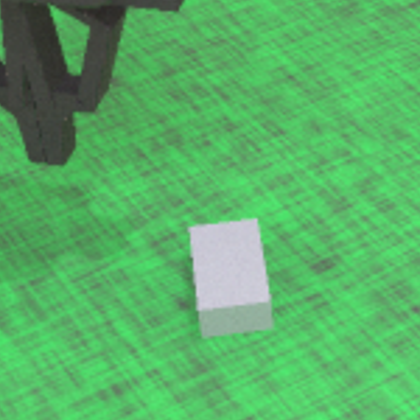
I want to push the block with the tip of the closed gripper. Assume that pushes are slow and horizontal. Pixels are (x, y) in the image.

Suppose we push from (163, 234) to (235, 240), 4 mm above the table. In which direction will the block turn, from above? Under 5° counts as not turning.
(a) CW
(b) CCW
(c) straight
a
